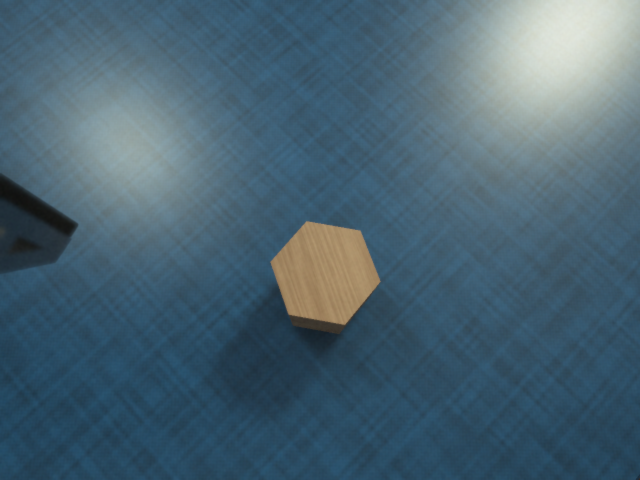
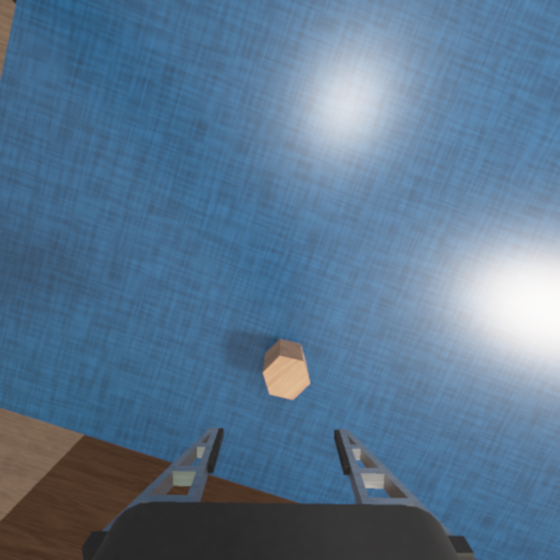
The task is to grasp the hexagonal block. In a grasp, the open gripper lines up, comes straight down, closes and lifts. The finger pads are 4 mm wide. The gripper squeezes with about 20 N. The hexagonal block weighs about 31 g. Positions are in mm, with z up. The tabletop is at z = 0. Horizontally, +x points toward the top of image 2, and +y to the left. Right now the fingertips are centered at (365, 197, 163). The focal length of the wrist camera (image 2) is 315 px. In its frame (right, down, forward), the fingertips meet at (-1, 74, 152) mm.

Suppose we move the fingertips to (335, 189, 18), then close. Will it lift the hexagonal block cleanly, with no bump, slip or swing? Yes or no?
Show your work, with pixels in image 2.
Open fingertips: (260, 364) and (316, 365)
Their height above the table: 18 mm
Way in: clear.
The fingers overlap it by 26 mm from their tips.
Width at the pads: 39 mm
Once gripped, the pads press on it about 15° from head-on.
Weight: about 31 g
Center of mass: (286, 367), 1 mm horizontally from the middle of where it's gripped
The pads can hold that.
Answer: Yes
